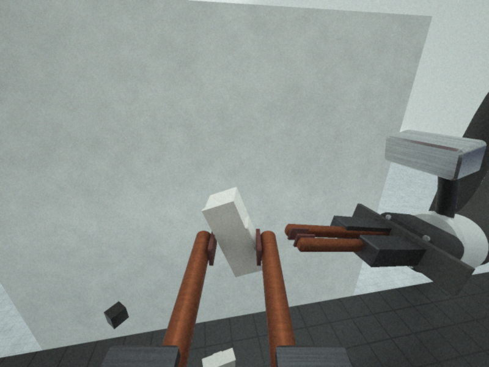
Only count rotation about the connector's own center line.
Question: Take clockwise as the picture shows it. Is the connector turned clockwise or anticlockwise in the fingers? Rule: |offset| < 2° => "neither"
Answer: anticlockwise
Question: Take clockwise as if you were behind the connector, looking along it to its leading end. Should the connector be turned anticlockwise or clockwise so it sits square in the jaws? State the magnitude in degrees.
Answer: clockwise, 20°
